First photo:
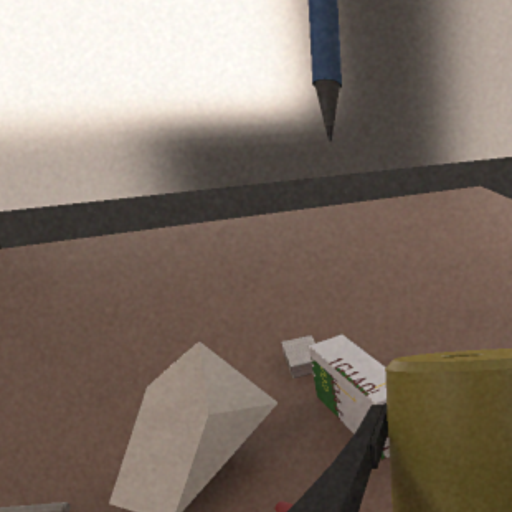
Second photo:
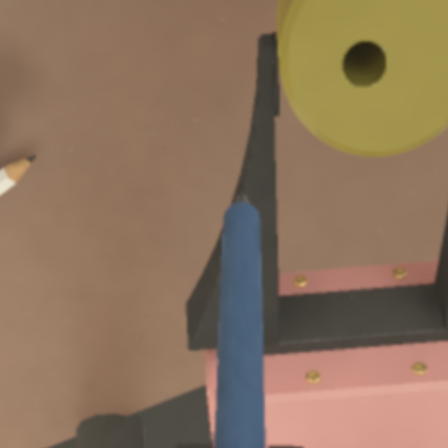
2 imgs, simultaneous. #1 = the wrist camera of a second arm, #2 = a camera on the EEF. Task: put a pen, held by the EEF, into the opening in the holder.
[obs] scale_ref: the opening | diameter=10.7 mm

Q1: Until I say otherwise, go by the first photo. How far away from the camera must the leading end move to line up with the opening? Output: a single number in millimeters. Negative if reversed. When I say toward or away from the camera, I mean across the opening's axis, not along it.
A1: +5

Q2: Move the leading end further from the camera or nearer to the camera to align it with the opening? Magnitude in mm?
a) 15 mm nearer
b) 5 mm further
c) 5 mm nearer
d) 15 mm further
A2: b

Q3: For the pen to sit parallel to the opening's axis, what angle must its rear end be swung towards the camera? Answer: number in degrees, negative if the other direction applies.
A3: -1
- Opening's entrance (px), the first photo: (462, 355)
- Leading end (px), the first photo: (330, 140)
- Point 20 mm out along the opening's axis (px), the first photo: (458, 280)
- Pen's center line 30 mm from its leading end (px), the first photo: (324, 21)
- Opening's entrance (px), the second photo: (364, 64)
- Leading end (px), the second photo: (241, 192)
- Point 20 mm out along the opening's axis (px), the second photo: (372, 87)
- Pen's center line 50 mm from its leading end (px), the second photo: (240, 304)
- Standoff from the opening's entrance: 56 mm
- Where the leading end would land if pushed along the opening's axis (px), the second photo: (243, 111)
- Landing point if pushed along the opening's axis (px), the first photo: (340, 364)

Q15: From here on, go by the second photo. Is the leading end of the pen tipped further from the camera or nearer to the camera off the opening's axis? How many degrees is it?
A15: Nearer, 1 degree
